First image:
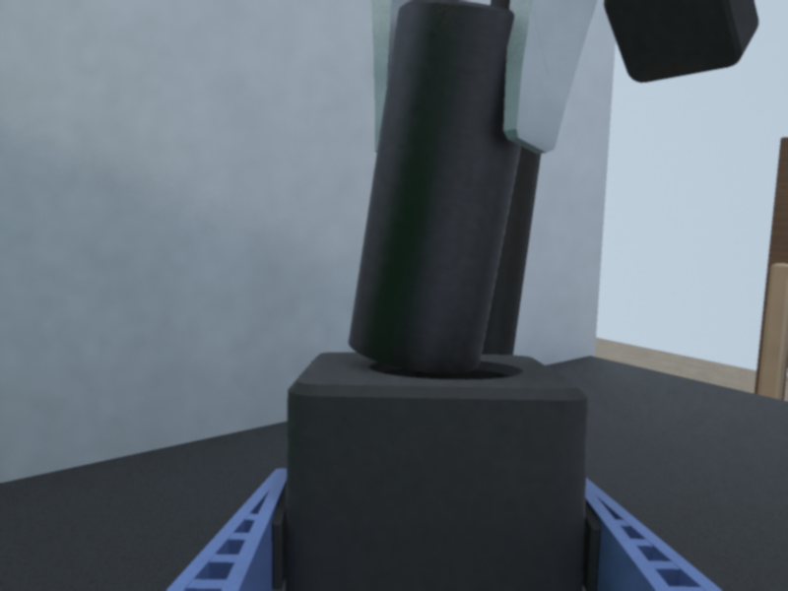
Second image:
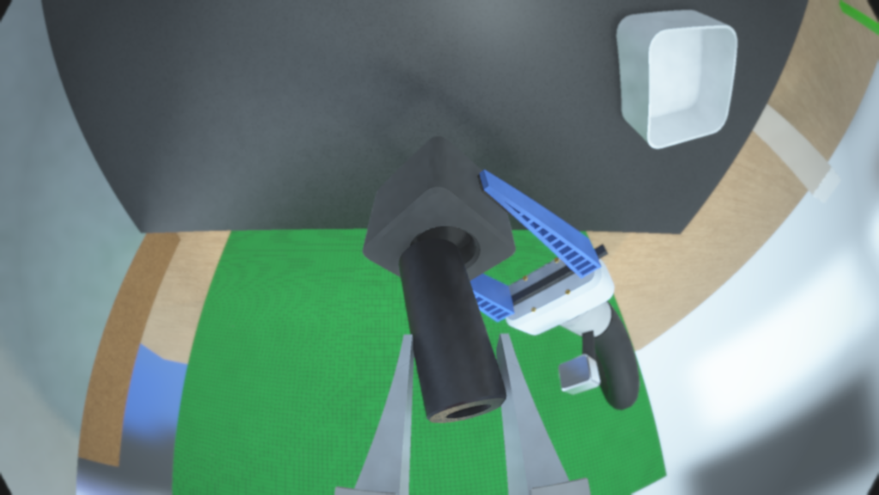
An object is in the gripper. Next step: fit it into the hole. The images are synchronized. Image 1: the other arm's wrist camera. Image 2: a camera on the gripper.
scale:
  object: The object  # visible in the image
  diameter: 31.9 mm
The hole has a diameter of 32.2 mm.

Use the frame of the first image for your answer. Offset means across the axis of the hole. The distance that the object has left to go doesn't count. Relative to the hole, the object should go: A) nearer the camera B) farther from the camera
A
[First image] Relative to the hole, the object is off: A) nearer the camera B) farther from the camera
B
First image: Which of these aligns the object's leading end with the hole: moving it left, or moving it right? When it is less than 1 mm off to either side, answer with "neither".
right
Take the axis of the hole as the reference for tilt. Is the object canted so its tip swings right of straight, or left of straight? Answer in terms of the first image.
Left
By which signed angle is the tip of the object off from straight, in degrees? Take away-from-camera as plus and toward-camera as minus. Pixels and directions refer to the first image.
+8°
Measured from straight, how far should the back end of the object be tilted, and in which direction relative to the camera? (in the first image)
8°, away from the camera
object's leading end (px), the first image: (413, 351)
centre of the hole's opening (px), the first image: (445, 368)
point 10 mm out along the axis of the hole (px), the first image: (446, 325)
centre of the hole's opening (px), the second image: (444, 252)
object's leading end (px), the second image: (429, 261)
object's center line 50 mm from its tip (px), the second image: (452, 351)
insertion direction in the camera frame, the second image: [0.00, -0.72, 0.69]
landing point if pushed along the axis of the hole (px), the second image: (430, 256)
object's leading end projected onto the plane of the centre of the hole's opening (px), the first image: (413, 365)
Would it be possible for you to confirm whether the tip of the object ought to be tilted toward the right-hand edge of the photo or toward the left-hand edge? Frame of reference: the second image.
It ought to be tilted toward the right-hand edge.
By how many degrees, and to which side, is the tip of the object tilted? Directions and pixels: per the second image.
12° to the left
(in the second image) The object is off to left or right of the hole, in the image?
Left
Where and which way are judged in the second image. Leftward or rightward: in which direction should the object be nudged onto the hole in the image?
Rightward
